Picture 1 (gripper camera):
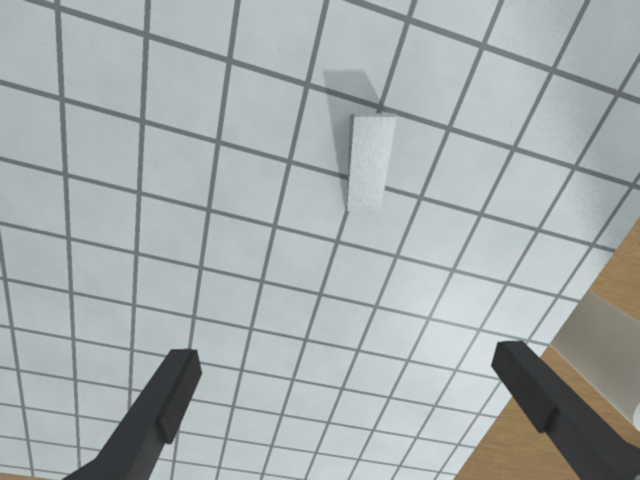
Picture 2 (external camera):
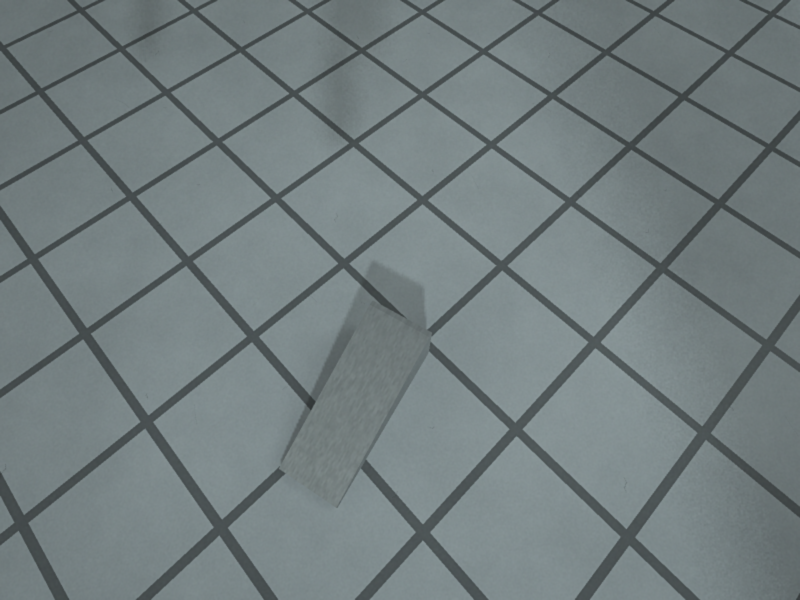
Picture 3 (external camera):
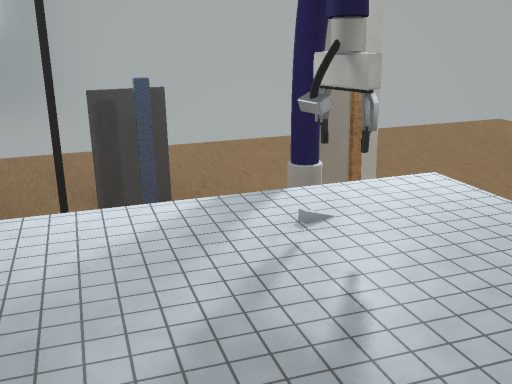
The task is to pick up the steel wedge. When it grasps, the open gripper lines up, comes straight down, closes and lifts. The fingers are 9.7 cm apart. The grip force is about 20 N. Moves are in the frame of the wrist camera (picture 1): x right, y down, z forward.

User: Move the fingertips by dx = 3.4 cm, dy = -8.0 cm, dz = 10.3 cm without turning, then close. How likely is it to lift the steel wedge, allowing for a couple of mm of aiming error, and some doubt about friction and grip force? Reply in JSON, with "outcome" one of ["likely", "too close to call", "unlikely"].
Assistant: {"outcome": "unlikely"}
